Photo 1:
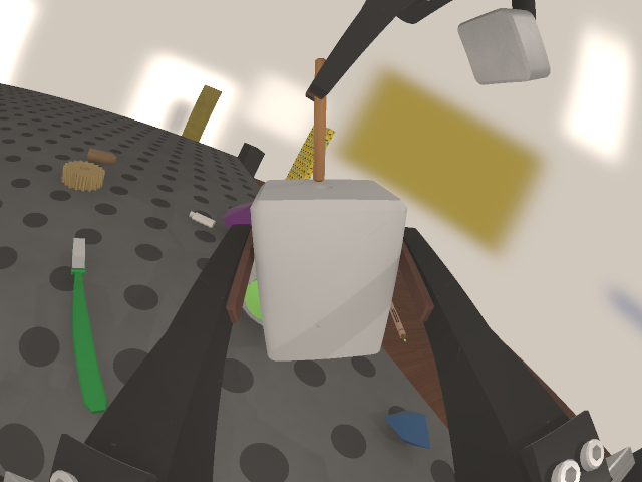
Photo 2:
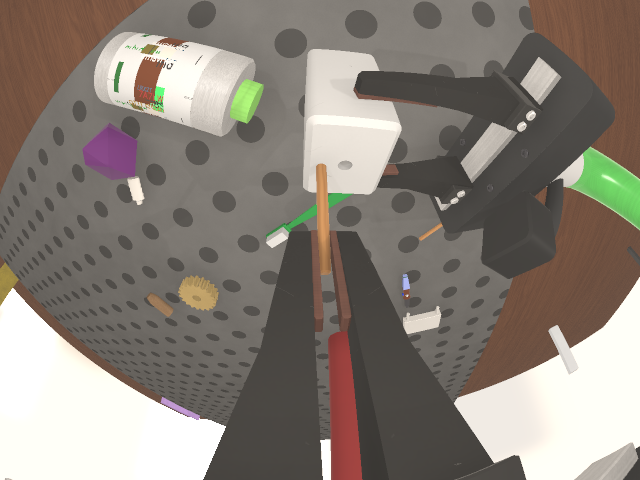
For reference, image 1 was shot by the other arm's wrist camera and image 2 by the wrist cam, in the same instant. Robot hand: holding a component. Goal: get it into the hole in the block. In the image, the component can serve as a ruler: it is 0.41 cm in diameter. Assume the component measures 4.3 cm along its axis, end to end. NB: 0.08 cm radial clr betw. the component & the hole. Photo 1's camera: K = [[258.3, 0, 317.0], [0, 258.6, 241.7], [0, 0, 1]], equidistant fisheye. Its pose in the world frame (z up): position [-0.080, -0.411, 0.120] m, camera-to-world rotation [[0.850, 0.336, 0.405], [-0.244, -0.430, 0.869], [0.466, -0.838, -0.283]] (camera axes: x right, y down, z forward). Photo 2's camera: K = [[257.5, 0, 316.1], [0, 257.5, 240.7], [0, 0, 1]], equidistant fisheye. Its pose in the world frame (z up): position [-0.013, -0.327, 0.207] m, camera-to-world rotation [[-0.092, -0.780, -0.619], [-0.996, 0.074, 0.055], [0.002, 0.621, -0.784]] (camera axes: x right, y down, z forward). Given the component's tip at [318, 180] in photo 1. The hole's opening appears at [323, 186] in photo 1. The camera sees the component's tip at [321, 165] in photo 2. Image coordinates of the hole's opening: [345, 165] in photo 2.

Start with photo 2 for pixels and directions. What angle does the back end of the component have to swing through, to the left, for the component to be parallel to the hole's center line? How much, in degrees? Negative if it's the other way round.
0
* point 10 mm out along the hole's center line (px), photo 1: [324, 155]
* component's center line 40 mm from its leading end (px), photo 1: [320, 67]
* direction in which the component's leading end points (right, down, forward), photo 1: [-0.02, 0.91, 0.41]
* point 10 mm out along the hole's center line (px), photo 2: [347, 185]
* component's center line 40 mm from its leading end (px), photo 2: [324, 264]
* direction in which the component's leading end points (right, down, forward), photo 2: [-0.02, -0.91, 0.41]
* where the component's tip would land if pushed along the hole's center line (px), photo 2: [321, 165]
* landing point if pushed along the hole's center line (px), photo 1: [318, 181]
